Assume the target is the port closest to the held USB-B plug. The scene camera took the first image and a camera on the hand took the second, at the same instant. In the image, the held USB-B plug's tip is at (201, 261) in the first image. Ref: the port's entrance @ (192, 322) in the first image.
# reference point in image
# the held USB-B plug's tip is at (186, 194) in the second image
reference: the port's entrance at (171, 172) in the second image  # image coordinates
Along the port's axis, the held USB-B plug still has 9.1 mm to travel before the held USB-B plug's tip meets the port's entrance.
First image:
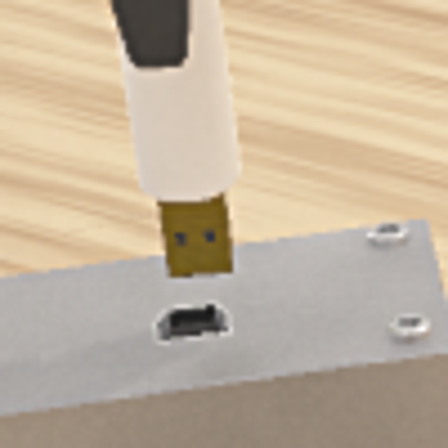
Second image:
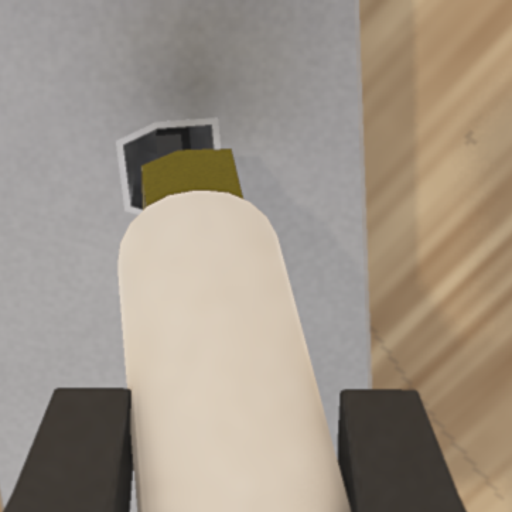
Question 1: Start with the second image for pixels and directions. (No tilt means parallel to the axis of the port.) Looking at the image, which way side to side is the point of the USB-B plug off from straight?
Left
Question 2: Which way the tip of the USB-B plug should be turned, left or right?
It should be turned to the right.
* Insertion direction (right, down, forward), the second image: [0.02, -0.56, 0.83]
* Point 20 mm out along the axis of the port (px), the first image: (170, 177)
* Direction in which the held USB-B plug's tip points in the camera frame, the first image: [0.07, 0.85, 0.52]
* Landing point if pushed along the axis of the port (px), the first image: (211, 326)
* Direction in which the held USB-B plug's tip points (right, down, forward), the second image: [-0.09, -0.55, 0.83]
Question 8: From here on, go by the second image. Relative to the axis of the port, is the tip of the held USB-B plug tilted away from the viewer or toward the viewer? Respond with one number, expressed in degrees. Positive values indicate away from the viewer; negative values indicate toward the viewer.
1
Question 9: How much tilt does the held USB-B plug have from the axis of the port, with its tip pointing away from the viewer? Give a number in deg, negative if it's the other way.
1
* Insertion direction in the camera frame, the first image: [0.09, 0.90, 0.43]
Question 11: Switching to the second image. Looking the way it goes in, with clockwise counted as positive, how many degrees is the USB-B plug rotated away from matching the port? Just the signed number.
+5
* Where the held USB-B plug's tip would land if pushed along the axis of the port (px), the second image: (189, 146)
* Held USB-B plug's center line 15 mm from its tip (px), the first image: (187, 156)
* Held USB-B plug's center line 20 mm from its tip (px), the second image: (207, 316)
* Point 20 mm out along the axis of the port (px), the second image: (161, 286)
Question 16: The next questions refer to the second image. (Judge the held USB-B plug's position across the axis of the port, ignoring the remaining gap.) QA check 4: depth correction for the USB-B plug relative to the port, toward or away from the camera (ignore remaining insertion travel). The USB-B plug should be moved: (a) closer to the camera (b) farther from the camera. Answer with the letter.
b
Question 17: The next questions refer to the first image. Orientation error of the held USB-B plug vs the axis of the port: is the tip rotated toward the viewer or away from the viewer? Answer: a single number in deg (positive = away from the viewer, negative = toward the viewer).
6
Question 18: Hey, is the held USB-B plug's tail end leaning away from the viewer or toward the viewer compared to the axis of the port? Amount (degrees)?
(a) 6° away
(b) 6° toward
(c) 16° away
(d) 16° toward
b
